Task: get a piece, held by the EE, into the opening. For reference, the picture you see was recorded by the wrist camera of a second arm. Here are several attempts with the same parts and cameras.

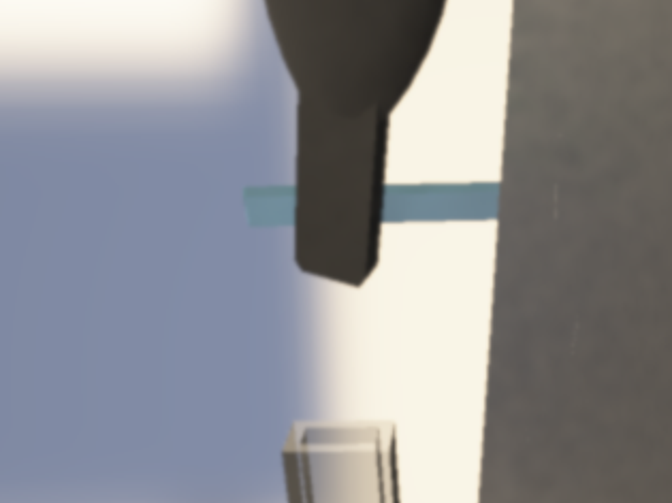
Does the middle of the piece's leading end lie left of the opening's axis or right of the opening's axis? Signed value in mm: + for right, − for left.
1
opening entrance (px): (339, 435)
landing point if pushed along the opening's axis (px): (350, 428)

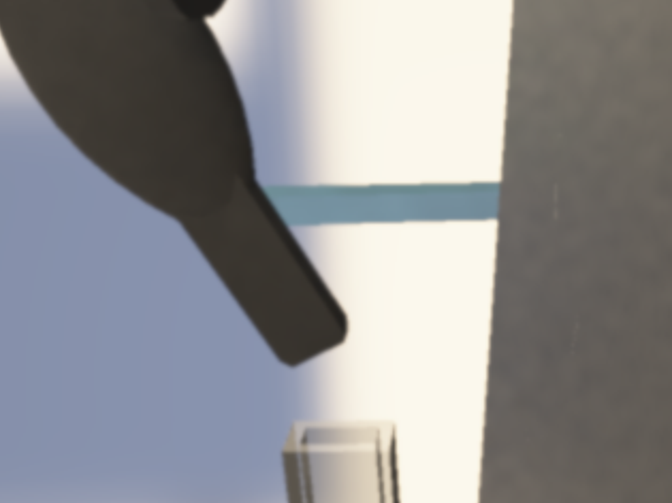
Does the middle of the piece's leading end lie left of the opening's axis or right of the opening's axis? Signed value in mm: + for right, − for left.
-1
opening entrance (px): (339, 435)
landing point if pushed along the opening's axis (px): (329, 432)

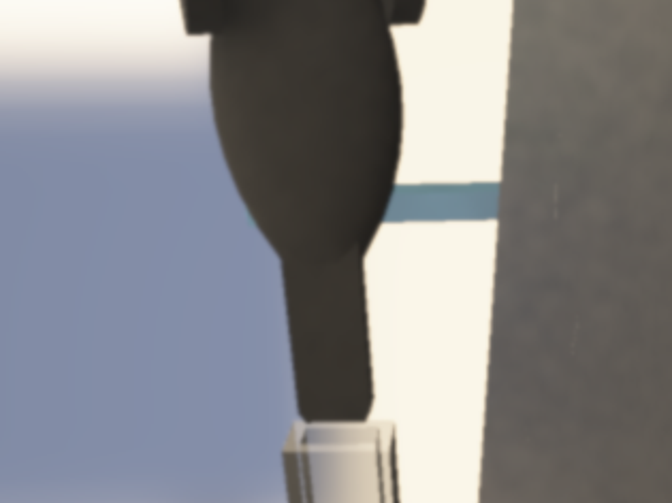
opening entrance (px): (339, 435)
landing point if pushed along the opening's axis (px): (339, 436)

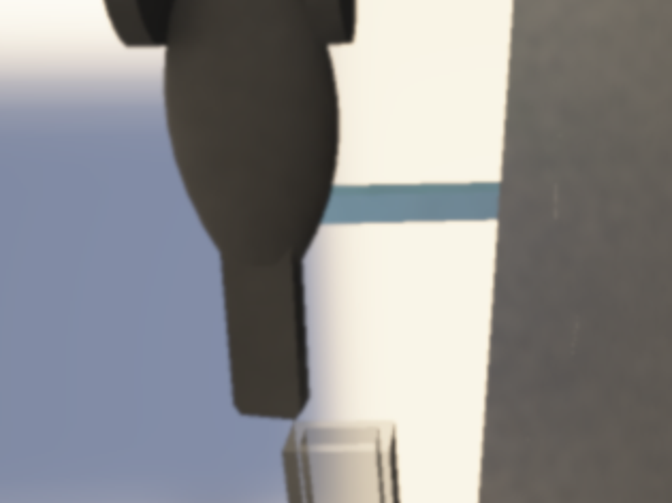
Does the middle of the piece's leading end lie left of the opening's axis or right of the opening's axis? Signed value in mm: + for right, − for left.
-7
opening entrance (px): (339, 435)
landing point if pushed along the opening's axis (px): (273, 415)

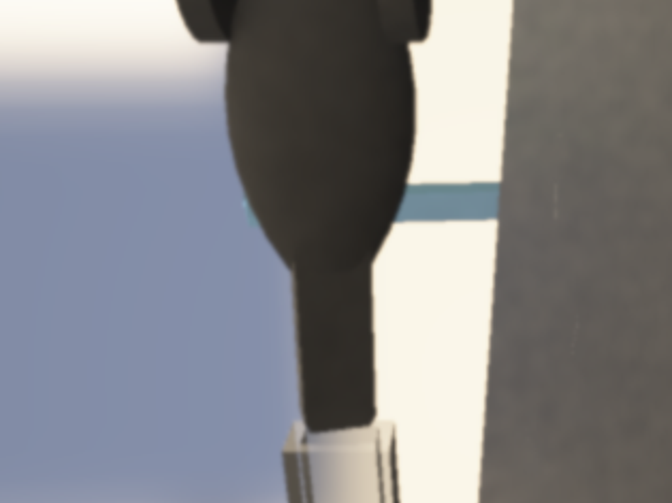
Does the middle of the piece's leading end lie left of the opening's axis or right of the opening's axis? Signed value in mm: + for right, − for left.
0
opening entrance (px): (339, 435)
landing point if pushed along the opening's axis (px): (339, 435)

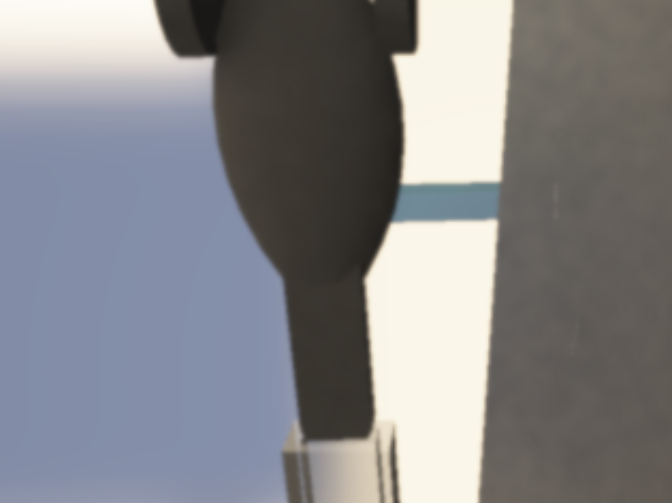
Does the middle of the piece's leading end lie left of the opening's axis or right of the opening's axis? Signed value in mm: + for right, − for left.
0
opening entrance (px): (339, 435)
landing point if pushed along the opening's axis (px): (339, 435)

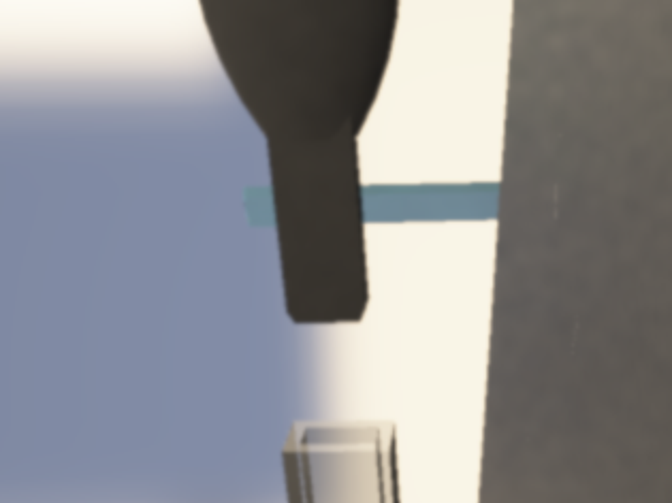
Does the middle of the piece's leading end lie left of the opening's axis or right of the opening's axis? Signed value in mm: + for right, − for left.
0
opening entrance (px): (339, 435)
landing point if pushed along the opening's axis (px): (342, 450)
